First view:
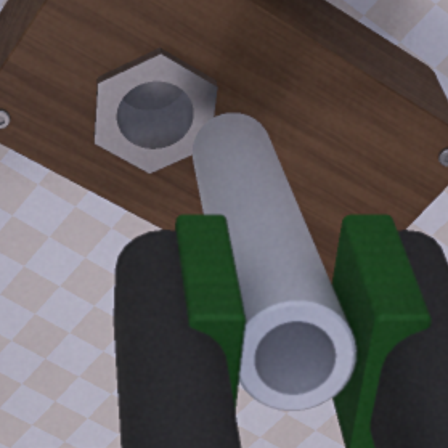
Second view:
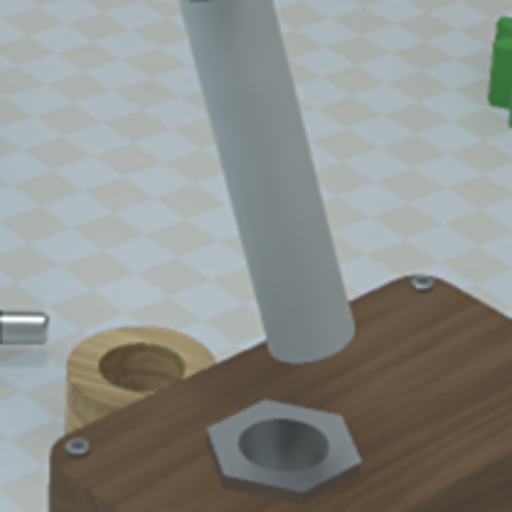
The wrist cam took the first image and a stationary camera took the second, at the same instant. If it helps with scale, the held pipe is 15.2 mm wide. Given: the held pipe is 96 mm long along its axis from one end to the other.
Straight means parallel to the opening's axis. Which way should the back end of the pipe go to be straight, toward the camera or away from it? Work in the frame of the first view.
Away from the camera, by 16°.

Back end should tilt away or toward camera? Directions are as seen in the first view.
away

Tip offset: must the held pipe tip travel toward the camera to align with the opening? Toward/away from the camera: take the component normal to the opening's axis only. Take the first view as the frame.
yes

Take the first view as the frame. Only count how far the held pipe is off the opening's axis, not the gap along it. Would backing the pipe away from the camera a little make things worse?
Yes

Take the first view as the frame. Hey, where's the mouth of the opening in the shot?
(155, 115)

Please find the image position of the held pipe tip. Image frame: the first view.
(231, 151)

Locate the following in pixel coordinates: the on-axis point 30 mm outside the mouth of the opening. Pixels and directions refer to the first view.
(165, 198)

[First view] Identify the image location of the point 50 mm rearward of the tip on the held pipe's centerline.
(257, 237)

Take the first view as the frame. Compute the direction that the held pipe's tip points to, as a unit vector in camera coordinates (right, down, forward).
[0.04, -0.39, 0.92]

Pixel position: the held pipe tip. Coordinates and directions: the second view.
(311, 337)

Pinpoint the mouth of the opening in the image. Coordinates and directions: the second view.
(283, 444)

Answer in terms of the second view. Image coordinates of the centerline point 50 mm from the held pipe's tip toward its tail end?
(246, 82)

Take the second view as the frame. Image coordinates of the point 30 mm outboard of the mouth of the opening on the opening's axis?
(294, 291)

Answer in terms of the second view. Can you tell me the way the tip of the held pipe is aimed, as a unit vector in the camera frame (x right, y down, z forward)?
[0.21, 0.91, 0.35]

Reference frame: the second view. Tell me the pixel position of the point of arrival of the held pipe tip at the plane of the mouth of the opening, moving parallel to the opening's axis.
(307, 401)

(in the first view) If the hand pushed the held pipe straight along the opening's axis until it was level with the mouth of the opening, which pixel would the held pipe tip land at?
(224, 118)
